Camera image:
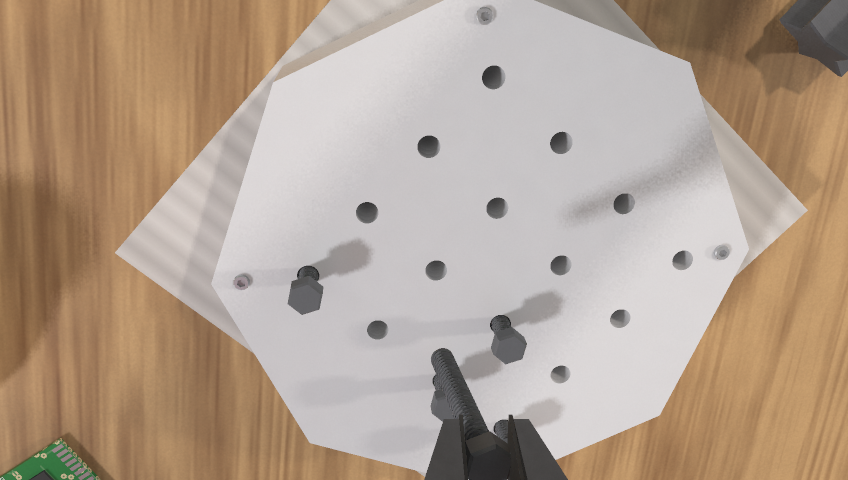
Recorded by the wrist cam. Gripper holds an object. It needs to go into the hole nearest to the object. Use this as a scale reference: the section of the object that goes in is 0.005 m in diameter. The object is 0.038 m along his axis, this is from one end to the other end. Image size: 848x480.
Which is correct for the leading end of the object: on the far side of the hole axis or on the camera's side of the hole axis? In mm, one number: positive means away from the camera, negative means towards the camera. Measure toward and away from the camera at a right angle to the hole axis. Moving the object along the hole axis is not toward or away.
1.5

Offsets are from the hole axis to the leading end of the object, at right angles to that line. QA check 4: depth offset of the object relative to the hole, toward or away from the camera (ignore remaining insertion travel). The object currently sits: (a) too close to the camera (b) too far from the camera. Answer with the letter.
b

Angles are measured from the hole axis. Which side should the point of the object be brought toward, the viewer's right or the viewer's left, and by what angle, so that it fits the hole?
The viewer's right, 6.1°

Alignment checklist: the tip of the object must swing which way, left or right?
right
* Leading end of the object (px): [441, 357]
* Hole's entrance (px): [436, 270]
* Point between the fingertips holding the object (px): [484, 442]
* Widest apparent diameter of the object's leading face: 23 px
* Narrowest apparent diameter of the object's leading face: 19 px
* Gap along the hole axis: 41.9 mm
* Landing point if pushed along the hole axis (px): [424, 278]
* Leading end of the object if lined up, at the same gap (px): [456, 347]
